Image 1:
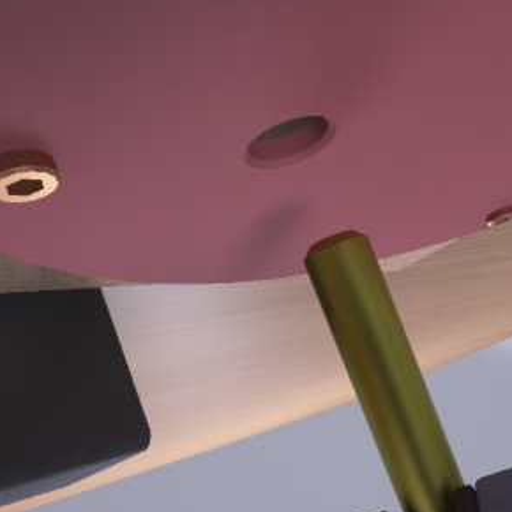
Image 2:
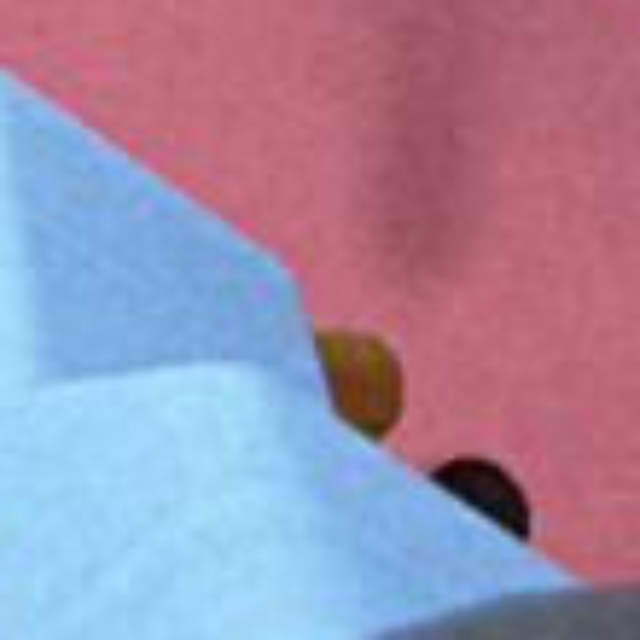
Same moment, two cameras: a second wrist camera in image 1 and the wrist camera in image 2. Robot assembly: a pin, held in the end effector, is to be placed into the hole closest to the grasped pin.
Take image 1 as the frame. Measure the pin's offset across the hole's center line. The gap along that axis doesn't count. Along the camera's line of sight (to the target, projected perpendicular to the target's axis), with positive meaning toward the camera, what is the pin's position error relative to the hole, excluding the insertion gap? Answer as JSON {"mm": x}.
{"mm": -8.5}

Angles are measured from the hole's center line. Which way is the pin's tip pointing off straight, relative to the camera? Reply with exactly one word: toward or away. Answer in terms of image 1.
toward

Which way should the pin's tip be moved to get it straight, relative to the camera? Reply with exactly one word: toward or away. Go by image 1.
away

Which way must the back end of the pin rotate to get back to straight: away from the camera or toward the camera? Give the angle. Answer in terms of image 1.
Toward the camera, 7°
